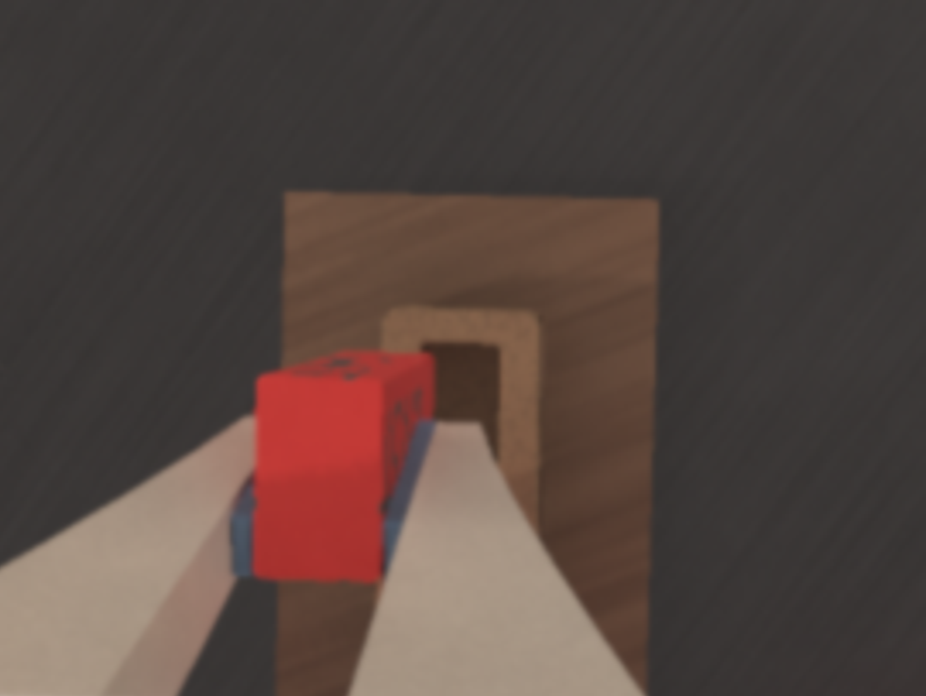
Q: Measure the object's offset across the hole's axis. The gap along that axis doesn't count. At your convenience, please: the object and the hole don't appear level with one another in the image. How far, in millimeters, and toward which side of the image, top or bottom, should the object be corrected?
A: Toward the bottom, 1.1 mm

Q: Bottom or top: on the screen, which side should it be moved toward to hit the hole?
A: bottom

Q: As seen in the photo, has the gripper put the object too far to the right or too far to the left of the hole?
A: It has put it too far to the left.
